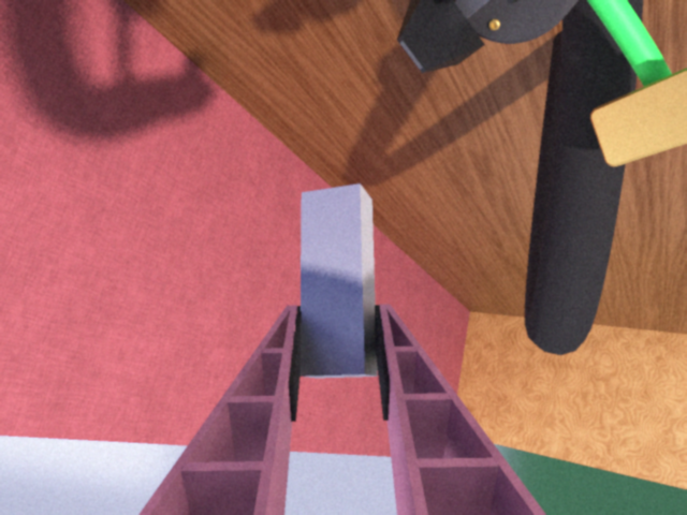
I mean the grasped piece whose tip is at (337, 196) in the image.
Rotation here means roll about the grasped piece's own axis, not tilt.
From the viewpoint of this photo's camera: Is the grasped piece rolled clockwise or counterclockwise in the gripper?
counterclockwise

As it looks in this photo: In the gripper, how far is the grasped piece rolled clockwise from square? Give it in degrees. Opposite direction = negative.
-19
